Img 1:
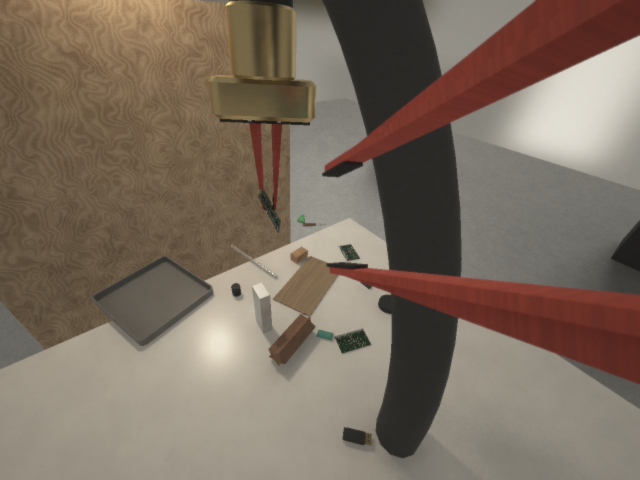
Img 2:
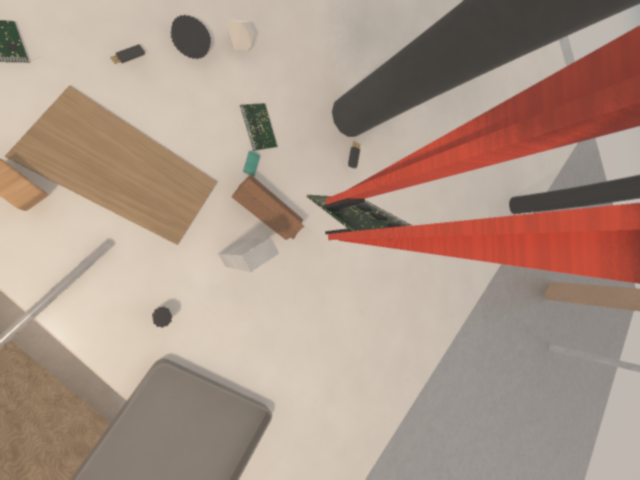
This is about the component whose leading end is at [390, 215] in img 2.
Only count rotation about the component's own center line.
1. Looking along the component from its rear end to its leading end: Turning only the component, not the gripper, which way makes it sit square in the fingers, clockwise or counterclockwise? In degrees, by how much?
Counterclockwise, 24.6°
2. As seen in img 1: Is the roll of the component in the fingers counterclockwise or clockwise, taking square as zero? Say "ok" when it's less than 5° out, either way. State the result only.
Counterclockwise
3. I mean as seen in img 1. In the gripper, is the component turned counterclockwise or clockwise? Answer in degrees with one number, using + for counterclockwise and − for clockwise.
+24.6
